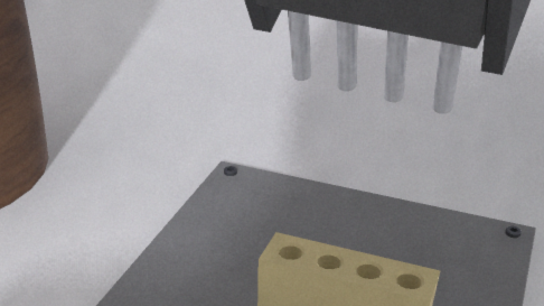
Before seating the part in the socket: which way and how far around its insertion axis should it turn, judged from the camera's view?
counterclockwise 5.4°
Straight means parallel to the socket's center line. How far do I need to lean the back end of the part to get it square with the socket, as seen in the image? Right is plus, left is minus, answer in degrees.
4.2°
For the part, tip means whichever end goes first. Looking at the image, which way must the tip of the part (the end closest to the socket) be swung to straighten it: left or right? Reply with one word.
left
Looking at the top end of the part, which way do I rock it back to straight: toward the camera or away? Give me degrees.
Away from the camera, 16.8°
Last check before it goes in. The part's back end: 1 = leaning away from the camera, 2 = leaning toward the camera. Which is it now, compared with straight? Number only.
2
